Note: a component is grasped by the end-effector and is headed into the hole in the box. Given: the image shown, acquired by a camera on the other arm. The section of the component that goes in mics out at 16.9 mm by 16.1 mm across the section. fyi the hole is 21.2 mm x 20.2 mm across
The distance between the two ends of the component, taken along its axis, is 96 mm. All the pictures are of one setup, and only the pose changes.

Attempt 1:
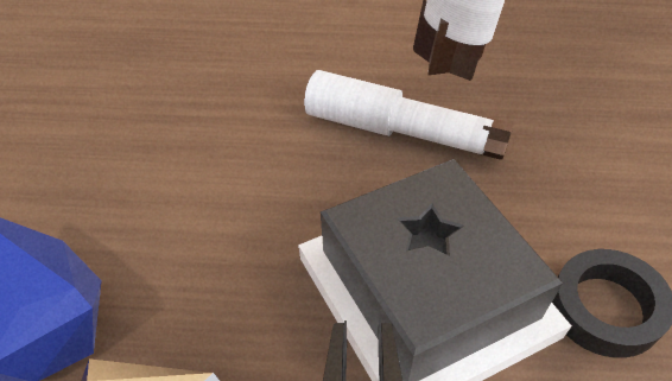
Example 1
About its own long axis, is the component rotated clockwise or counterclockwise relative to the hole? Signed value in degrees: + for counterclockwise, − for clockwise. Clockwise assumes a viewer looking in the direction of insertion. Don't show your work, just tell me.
6
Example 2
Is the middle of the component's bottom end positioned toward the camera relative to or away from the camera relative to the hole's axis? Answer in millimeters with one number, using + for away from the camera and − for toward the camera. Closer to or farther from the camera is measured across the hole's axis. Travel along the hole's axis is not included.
-5

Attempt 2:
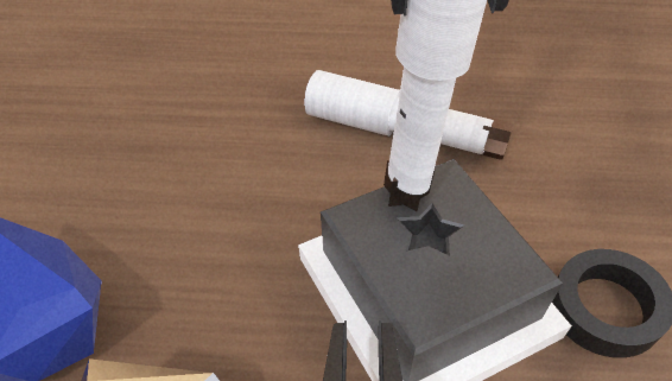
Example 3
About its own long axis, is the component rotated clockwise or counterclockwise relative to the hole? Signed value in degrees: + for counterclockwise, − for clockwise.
-3
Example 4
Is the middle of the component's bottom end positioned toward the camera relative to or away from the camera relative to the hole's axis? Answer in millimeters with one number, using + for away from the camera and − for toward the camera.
14

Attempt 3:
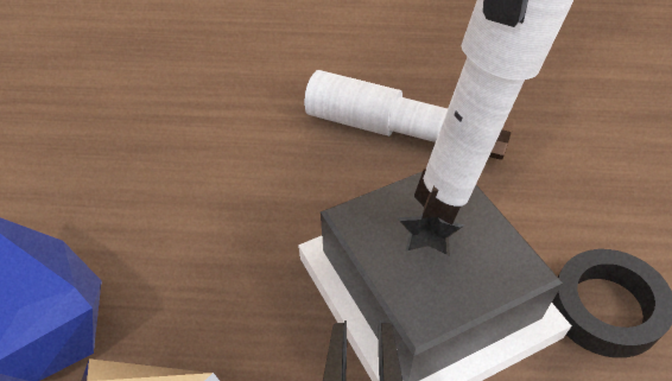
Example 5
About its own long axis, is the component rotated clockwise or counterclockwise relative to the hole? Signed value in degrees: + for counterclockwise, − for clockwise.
1
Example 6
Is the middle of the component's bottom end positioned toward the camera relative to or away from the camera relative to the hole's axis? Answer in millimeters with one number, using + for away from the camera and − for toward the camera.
3
